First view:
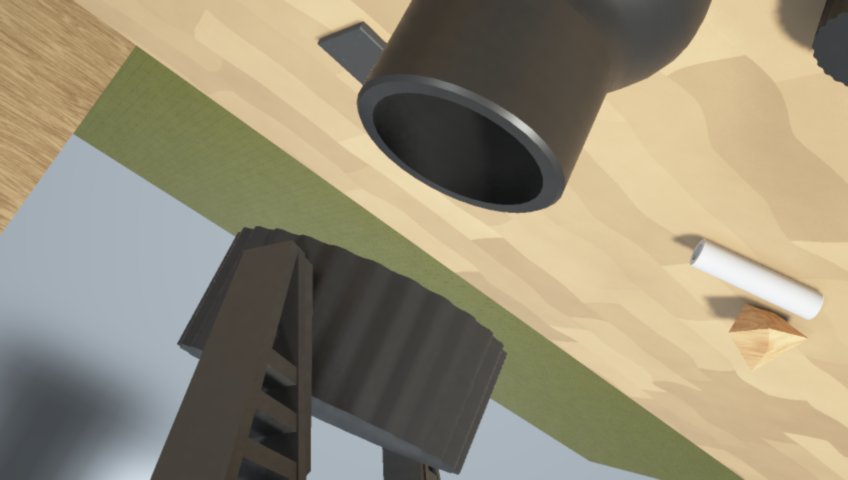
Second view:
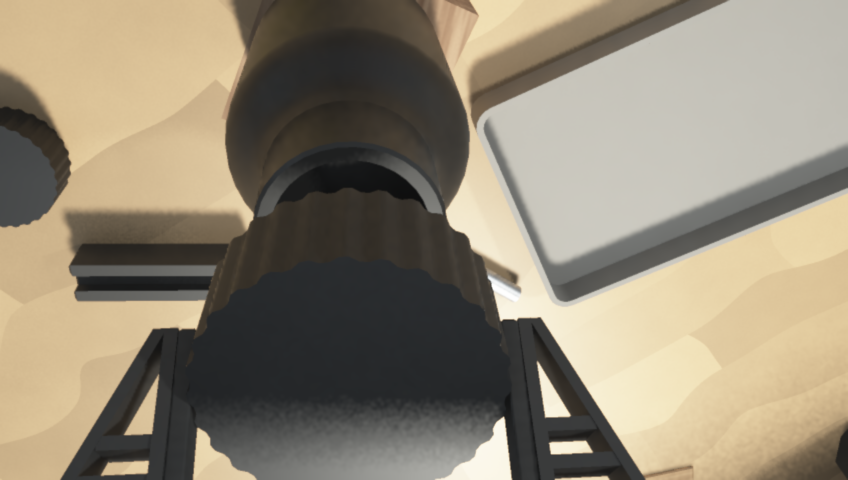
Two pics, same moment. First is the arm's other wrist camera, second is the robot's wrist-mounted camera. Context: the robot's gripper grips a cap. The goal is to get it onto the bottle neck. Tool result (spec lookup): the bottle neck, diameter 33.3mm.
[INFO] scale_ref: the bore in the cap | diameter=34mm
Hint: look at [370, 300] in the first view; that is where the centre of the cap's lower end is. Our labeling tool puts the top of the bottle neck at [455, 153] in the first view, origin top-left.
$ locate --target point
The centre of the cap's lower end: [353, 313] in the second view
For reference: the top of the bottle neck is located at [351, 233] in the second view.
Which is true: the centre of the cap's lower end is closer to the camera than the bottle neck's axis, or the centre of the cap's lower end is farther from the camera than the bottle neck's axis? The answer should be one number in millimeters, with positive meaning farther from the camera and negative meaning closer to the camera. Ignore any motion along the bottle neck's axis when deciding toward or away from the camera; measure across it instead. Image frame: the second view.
-1

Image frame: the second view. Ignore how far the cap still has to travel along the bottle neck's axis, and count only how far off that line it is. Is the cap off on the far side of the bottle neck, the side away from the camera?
No

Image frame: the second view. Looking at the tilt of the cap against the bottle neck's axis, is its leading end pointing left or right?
Right

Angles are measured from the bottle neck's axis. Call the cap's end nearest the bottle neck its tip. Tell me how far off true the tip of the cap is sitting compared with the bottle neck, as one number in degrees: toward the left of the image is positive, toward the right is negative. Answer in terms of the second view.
-2°

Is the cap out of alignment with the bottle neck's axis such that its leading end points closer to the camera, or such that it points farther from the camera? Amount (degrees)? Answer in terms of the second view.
Closer, 1°
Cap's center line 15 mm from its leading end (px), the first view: [322, 402]
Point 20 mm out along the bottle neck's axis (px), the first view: [396, 270]
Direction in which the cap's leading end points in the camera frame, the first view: [0.40, -0.87, 0.31]
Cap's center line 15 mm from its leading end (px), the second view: [351, 386]
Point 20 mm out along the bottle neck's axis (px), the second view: [352, 300]
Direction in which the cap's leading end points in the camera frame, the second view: [-0.06, -0.52, 0.85]
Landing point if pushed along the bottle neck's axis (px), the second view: [351, 225]
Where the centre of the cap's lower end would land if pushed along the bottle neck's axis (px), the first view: [446, 150]
